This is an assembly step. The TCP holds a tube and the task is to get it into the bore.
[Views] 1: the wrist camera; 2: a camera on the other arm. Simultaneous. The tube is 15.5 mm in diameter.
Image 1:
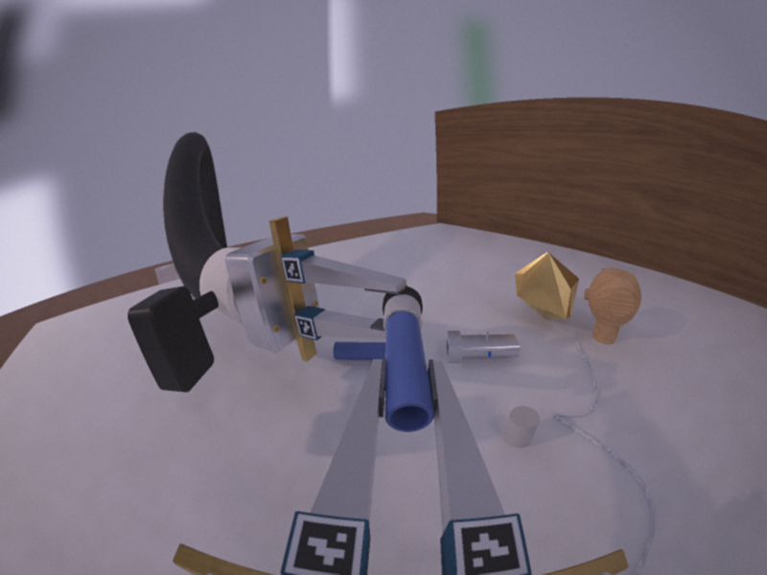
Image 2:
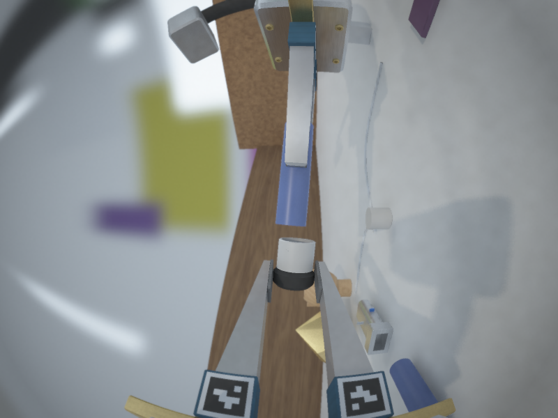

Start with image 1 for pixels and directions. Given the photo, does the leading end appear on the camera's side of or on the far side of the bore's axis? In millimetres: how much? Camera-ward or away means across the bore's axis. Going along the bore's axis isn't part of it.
camera's side, 4.1 mm
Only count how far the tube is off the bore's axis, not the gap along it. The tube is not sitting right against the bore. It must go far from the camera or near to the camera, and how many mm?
Far from the camera, by 4.1 mm.
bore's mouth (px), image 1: [402, 325]
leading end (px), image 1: [402, 326]
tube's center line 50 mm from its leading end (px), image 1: [409, 409]
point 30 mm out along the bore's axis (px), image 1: [402, 365]
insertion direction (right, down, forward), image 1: [0.05, -0.43, 0.90]
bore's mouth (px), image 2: [297, 240]
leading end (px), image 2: [290, 225]
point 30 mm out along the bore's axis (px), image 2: [302, 181]
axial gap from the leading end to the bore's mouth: 7.4 mm
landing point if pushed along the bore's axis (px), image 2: [289, 239]
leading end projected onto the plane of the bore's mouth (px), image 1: [402, 318]
